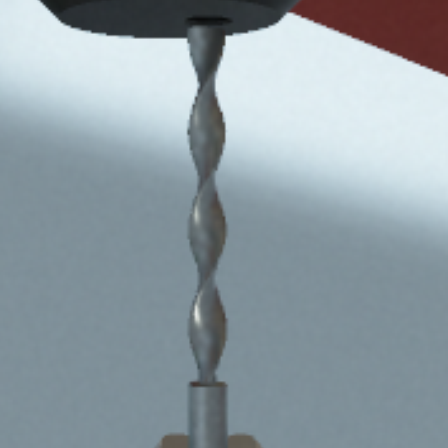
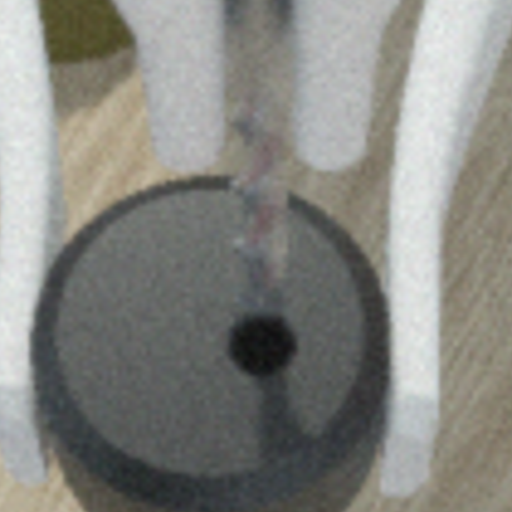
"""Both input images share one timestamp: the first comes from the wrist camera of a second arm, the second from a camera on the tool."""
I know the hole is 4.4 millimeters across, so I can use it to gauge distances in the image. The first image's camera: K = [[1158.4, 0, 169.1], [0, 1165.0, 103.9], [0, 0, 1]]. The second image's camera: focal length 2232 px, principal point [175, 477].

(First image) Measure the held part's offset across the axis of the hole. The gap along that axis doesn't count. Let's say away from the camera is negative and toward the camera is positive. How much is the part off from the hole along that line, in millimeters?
+2.6 mm
